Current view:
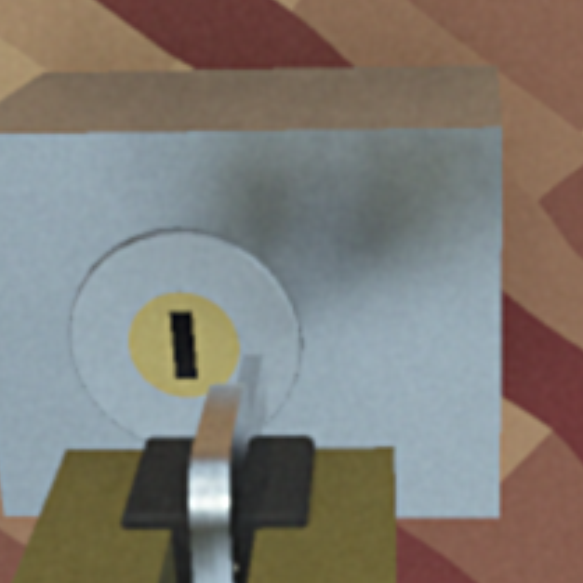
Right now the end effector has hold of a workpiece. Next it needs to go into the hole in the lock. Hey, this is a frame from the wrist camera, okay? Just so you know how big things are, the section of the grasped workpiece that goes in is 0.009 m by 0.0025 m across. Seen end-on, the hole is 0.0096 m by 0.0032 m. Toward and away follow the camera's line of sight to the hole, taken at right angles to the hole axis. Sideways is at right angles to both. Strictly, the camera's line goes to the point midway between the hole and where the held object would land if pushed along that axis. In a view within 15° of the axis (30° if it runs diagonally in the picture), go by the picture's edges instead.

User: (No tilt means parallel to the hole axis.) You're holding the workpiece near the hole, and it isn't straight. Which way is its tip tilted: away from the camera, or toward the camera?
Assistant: away
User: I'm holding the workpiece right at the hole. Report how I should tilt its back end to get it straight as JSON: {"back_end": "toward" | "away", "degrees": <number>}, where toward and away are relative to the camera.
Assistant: {"back_end": "away", "degrees": 2}
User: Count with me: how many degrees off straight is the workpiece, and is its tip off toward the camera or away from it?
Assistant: 2 degrees, away from the camera.
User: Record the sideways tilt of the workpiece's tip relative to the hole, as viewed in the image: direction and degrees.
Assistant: Left, 3°
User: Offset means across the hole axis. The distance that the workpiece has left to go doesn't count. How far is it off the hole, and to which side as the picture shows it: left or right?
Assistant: 10.3 mm to the right
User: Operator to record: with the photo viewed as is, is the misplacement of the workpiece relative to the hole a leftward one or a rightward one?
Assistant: Rightward
